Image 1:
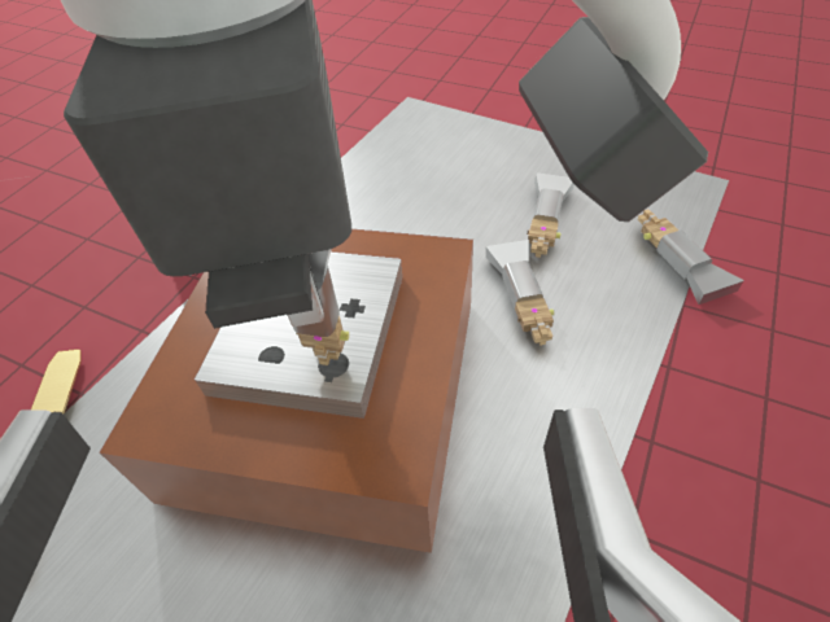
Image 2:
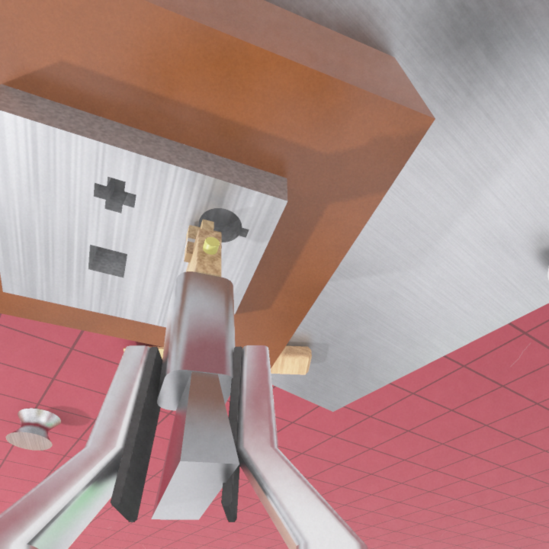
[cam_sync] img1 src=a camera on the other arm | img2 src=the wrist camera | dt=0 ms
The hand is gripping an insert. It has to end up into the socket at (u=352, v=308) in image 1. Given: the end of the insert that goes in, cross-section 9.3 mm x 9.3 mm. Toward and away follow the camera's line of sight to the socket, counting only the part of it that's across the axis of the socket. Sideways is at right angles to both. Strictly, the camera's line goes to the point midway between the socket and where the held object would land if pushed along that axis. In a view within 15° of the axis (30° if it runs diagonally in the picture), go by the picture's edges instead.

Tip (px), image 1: x=327, y=354
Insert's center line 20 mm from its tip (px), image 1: x=318, y=326
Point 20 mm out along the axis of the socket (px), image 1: x=345, y=275
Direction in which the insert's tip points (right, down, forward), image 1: [0.03, 0.57, 0.82]
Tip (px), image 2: x=204, y=232
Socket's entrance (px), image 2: x=114, y=195
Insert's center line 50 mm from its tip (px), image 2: x=196, y=389
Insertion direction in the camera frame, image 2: [0.00, -0.70, 0.72]
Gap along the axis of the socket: 0.5 mm
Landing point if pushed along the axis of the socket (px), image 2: x=204, y=231
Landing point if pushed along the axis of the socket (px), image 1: x=327, y=355
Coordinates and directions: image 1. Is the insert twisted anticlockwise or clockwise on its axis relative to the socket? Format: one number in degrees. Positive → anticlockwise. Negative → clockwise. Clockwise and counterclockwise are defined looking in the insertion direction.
0
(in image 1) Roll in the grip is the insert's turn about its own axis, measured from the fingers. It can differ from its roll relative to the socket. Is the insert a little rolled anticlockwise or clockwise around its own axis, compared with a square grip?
Clockwise
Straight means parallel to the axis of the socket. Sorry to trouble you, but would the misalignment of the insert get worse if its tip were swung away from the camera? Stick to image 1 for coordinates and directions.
Yes
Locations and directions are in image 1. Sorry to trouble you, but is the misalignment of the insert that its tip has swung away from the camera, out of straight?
Yes
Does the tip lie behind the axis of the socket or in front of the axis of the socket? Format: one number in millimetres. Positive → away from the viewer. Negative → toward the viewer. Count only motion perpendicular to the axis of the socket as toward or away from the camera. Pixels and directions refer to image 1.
-21.0
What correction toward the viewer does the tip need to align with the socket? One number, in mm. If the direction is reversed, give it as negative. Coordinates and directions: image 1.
-21.0
